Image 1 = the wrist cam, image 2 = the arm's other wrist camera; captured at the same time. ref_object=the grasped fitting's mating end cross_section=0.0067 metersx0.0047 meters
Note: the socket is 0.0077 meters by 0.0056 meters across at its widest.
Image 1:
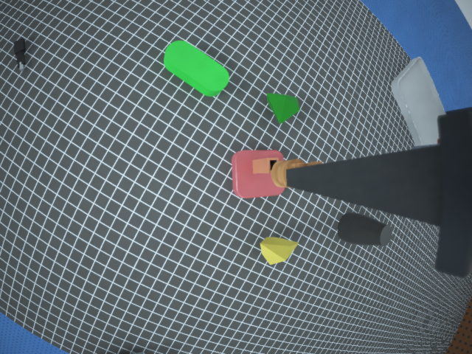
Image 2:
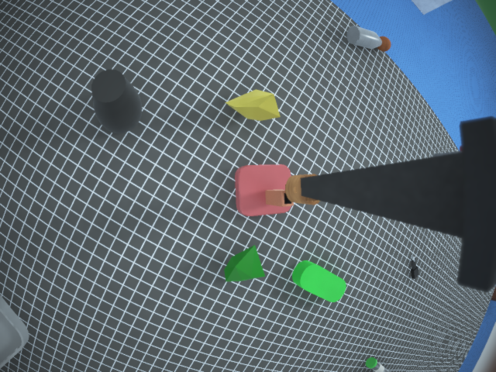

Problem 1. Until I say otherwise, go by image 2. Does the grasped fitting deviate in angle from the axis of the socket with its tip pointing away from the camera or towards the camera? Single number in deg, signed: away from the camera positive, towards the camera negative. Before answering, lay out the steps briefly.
If it were straight, the grasped fitting would be seen about 28° from end-on
It's seen about 28° from end-on
Its rear end leans 28 - 28 = 0°
So: 0

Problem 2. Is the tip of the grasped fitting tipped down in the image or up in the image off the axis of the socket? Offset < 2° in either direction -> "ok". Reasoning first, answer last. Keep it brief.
Tip at (287, 188)
10 mm back along its center line: (294, 189)
If it were straight, that would be at (294, 189)
The difference has a component of 0.0 px down in the image
At about 1.47 px/mm, that's 0.0 / 1.47 = 0.0 mm
Its rear end leans asin(0.0 / 10) = 0° that way
So: ok
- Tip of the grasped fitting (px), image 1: (273, 174)
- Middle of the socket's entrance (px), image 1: (273, 165)
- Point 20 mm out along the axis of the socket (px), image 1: (287, 164)
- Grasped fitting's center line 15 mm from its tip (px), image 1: (283, 173)
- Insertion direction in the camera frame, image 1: [-0.33, 0.00, 0.94]
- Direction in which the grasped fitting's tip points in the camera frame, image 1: [-0.33, 0.00, 0.94]
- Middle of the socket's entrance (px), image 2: (287, 198)
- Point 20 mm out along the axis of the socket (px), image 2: (302, 199)
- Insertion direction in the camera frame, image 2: [-0.34, 0.00, 0.94]
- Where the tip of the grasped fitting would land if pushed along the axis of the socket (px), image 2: (287, 188)
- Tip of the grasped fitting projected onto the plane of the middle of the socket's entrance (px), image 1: (273, 174)
